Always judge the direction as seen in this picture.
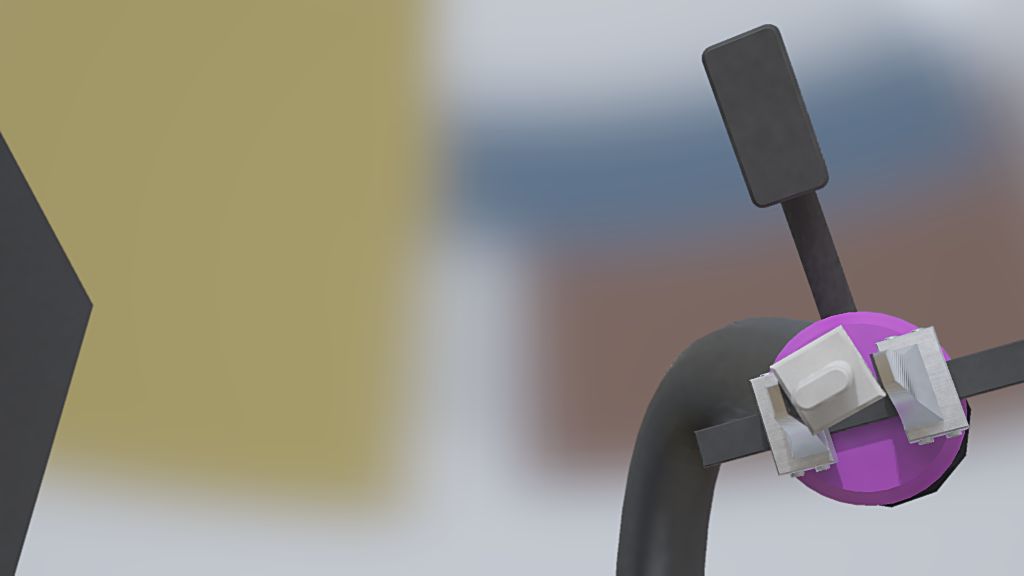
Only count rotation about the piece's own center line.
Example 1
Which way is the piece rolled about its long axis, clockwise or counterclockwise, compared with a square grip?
counterclockwise
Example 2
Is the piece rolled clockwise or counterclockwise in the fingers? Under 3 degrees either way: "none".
counterclockwise
